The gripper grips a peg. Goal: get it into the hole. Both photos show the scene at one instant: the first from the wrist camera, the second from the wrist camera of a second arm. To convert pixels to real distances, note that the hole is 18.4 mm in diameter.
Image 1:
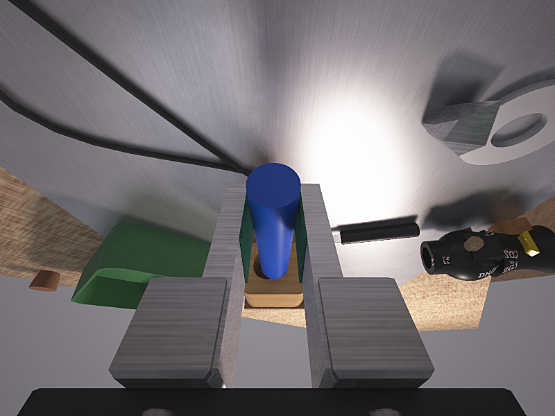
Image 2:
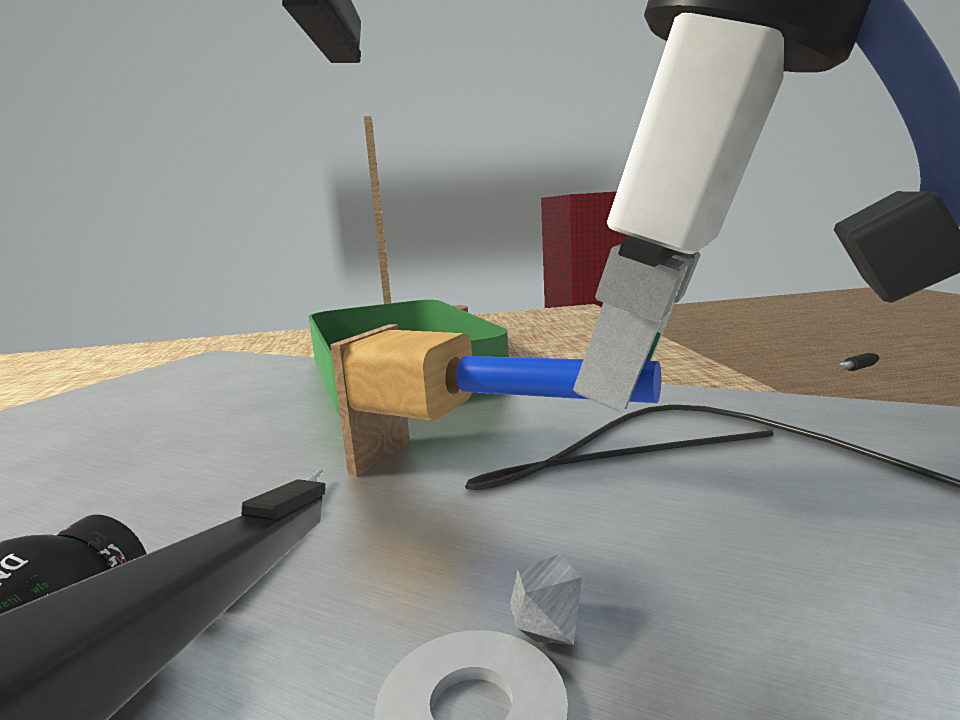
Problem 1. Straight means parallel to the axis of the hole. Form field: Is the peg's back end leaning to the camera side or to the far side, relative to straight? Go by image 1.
The back end leans 2° to the camera side.
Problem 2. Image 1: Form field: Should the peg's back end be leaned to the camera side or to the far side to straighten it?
The back end should be leaned 2° to the far side.
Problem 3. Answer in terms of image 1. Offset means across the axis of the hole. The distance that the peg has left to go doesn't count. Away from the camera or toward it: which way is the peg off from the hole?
toward
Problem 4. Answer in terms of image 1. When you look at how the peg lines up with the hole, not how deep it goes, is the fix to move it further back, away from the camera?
Yes
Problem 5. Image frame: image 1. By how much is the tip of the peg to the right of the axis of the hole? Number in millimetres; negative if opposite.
4.9
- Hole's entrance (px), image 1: (266, 264)
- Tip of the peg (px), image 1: (274, 265)
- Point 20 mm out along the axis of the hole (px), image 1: (265, 254)
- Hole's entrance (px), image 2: (455, 375)
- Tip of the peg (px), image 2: (465, 373)
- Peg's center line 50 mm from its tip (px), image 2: (566, 378)
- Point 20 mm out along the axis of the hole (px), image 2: (492, 379)
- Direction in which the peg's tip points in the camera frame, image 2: [-0.89, -0.03, 0.46]
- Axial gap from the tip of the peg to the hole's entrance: 8.6 mm
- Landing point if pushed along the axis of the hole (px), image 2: (450, 372)
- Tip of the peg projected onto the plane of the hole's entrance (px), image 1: (274, 269)
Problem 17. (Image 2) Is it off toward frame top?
Yes
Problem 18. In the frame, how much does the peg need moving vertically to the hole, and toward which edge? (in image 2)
1.3 mm, toward the bottom edge
